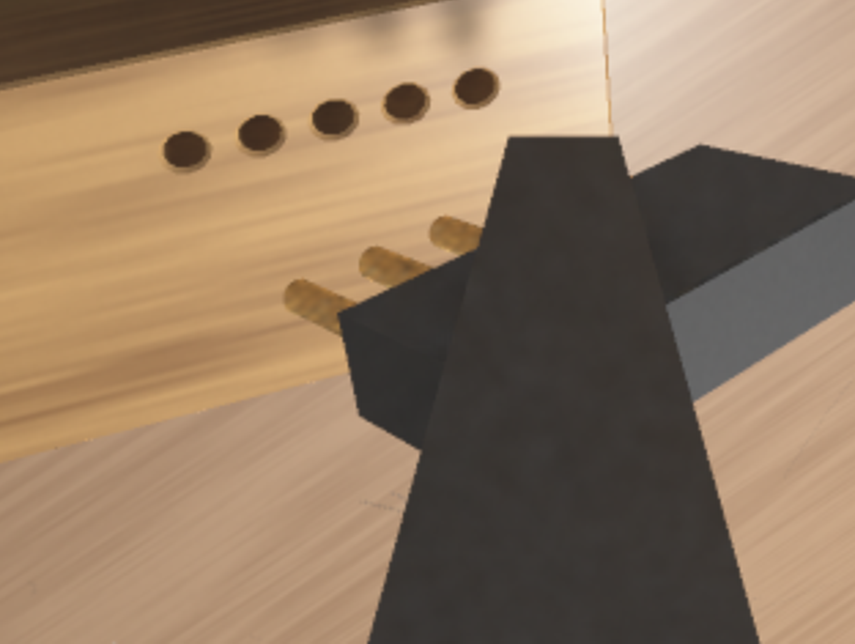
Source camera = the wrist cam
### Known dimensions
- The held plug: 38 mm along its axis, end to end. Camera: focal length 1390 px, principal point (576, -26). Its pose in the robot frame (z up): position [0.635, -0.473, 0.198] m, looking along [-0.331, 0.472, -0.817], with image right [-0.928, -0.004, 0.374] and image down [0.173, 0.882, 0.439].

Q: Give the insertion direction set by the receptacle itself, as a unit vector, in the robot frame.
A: [-0.09, -0.01, -1.00]
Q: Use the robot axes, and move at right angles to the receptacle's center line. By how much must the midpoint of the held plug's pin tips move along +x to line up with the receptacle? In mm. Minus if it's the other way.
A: 7.3
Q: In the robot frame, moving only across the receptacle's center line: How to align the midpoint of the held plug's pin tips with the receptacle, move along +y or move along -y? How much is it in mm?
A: +y, 0.3 mm
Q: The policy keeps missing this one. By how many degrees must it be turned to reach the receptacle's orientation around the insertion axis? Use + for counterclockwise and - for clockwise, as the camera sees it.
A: 4°
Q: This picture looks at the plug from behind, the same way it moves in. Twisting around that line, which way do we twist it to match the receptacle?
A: Counterclockwise.
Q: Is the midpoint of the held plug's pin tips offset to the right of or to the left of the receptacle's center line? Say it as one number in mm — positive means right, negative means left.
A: 7.3
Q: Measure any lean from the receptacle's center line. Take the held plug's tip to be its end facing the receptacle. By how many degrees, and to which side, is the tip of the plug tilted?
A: 28° to the left
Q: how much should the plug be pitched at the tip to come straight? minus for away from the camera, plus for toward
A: +16°
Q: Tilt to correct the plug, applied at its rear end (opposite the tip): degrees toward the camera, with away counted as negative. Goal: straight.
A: -16°
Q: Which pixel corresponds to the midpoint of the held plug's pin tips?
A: (442, 231)
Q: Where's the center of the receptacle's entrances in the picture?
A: (333, 119)
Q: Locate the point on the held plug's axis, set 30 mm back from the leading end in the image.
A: (654, 304)
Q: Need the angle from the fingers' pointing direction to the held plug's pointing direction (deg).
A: 45°
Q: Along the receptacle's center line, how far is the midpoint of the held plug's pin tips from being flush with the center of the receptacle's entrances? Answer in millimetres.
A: 22.5 mm
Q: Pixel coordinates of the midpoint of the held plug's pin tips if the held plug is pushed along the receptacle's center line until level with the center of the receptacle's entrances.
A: (400, 106)
